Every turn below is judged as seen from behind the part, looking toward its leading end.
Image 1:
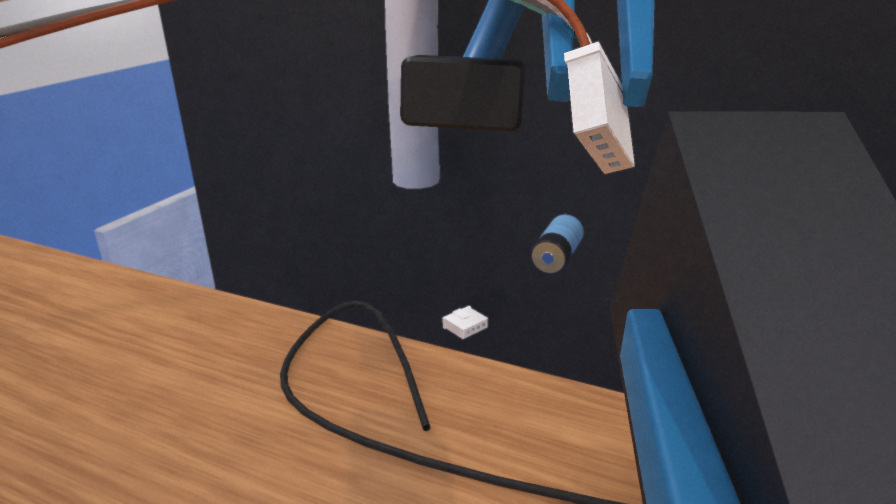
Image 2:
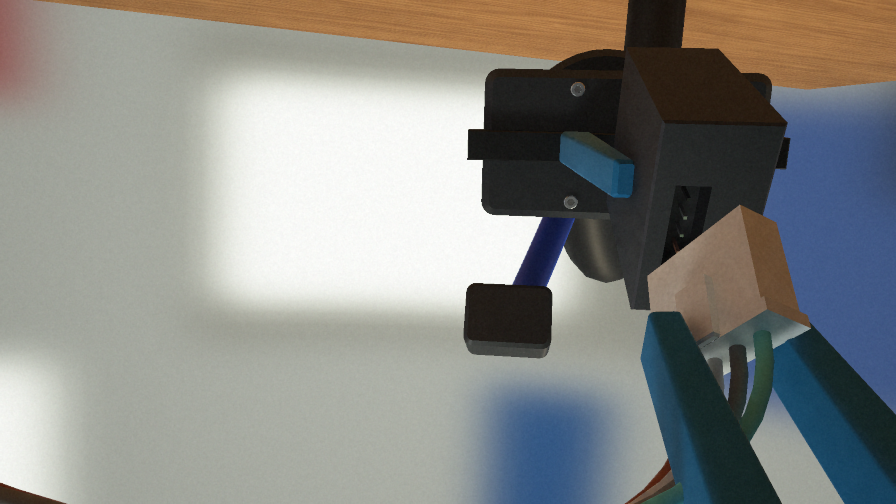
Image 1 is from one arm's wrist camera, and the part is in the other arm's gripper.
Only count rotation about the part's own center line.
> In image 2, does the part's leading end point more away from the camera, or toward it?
Away
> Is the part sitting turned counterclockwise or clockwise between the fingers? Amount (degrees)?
Clockwise, 26.2°
